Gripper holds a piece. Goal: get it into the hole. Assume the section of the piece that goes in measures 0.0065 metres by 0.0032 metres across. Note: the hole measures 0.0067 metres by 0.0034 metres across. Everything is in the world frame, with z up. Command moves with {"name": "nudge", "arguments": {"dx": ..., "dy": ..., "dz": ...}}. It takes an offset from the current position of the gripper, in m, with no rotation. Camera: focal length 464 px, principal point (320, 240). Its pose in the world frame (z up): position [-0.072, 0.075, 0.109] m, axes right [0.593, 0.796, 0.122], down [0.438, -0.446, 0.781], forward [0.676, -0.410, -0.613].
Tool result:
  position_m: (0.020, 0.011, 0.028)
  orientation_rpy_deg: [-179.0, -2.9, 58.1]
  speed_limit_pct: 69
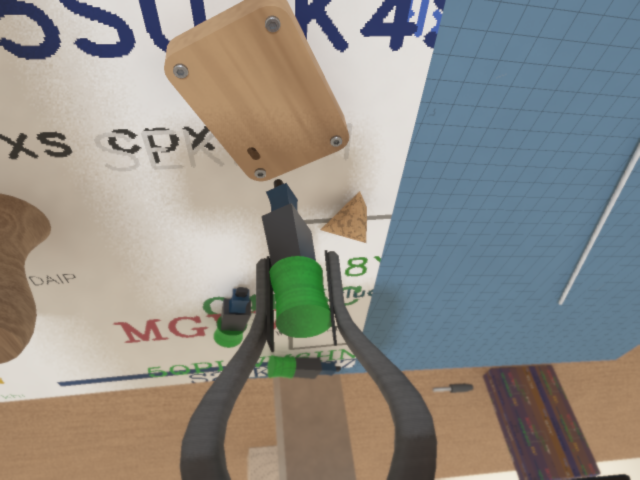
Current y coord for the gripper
0.011

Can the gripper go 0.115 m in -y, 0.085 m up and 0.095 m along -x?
{"name": "nudge", "arguments": {"dx": -0.095, "dy": -0.115, "dz": 0.085}}

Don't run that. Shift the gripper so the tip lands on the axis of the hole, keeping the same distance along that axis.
{"name": "nudge", "arguments": {"dx": -0.002, "dy": -0.009, "dz": 0.000}}
